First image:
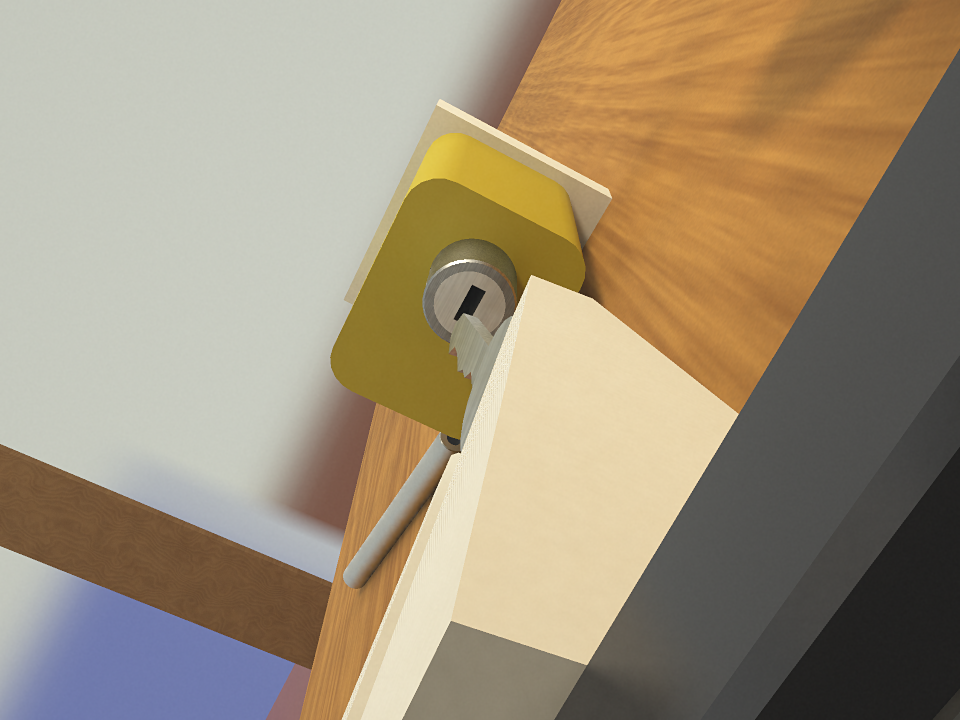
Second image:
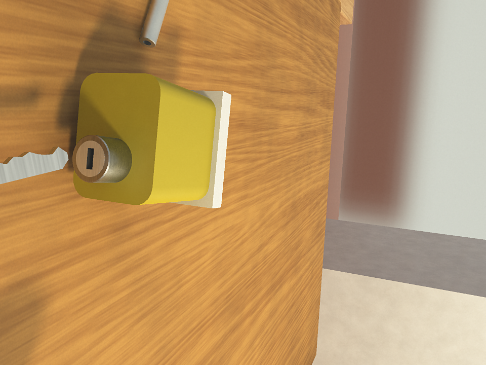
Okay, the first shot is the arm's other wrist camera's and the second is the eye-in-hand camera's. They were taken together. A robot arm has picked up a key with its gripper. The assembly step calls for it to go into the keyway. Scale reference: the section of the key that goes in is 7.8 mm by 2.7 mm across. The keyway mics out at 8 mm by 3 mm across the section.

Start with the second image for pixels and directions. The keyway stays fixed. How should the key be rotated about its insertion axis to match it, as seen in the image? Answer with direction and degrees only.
clockwise 5.8 degrees
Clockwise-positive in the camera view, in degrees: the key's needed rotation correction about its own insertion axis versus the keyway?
5.8°
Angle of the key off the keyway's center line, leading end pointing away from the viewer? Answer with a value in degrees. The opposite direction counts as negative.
-7.3
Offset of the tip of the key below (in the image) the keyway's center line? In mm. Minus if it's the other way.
0
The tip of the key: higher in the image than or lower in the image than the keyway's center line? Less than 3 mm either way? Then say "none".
none
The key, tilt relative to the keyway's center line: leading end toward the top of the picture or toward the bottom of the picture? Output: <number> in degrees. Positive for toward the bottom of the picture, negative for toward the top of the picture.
-14.2
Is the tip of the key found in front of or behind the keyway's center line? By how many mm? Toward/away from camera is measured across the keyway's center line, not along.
In front, 1 mm
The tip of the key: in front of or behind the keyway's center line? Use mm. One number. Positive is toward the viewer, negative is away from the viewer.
1
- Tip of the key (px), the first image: (460, 332)
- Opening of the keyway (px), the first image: (469, 305)
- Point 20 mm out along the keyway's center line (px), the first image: (463, 348)
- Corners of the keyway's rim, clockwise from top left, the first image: (472, 284), (486, 291), (466, 325), (453, 319)
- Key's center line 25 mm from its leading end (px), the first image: (486, 371)
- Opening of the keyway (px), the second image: (90, 158)
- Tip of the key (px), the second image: (65, 156)
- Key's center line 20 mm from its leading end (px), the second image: (10, 168)
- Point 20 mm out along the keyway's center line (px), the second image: (47, 155)
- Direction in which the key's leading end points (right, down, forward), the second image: [0.49, -0.23, 0.84]
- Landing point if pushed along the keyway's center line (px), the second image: (92, 158)
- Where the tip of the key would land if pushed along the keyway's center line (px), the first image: (464, 304)
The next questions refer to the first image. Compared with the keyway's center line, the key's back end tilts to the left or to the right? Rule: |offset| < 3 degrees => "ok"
Right
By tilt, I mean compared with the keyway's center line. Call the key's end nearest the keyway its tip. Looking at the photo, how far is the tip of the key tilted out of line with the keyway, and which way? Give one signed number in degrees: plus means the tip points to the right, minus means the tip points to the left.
-11.1°
